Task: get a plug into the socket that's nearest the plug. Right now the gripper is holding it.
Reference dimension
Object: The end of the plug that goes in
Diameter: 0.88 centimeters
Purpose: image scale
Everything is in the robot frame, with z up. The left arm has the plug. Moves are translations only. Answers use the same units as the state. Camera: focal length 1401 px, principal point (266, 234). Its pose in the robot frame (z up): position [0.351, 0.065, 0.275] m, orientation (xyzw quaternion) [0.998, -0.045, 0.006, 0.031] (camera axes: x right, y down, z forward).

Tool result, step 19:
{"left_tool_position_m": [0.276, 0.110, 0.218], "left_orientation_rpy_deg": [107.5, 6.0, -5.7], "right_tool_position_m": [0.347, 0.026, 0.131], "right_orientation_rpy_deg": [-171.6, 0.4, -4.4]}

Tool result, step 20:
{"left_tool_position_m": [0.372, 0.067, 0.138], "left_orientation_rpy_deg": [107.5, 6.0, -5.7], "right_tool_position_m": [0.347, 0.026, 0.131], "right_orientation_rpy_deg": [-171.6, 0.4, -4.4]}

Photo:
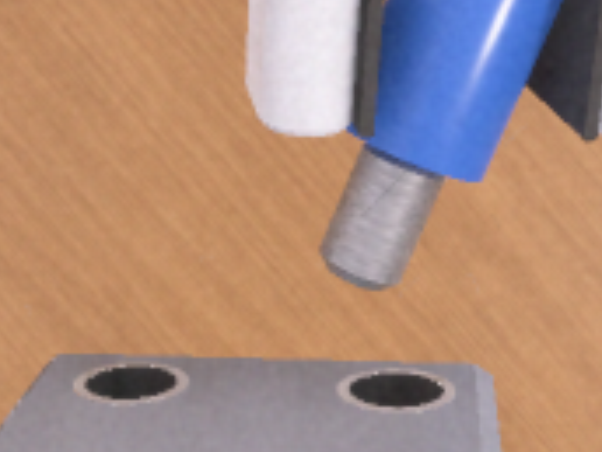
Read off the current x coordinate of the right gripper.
0.347 m
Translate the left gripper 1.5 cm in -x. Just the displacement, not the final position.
[-0.015, 0.000, 0.000]
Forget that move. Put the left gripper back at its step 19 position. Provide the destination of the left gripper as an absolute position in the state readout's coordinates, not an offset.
[0.276, 0.110, 0.218]
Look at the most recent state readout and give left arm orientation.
[107.5, 6.0, -5.7]
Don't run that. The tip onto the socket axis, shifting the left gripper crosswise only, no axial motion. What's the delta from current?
[0.004, -0.001, 0.002]
